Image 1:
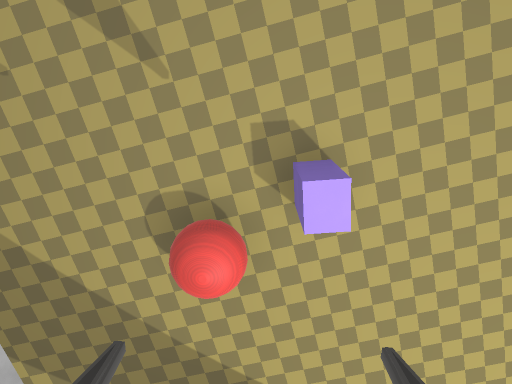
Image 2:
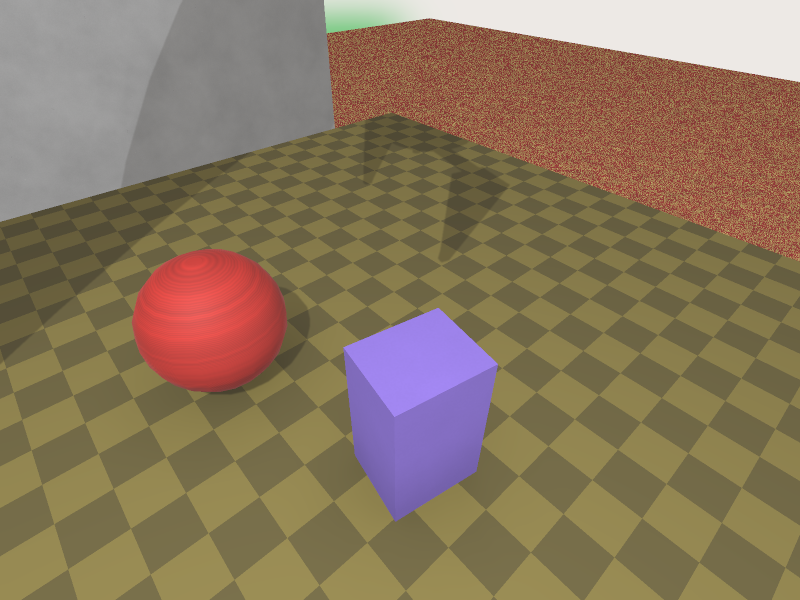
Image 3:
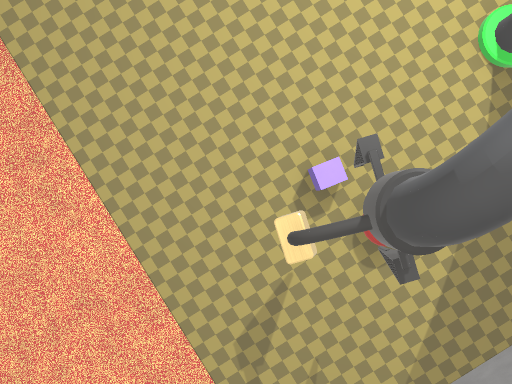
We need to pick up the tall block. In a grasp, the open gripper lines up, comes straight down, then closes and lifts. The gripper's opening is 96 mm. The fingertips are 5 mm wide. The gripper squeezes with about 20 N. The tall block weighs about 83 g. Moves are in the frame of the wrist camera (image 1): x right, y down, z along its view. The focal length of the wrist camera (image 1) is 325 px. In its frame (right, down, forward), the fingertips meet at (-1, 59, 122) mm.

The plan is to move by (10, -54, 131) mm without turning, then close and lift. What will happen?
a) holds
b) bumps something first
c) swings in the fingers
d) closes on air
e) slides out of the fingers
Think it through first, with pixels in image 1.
Open fingertips: (206, 197) and (329, 200)
Their height above the table: 47 mm
Way in: a finger hits the tall block at (337, 205).
Answer: b
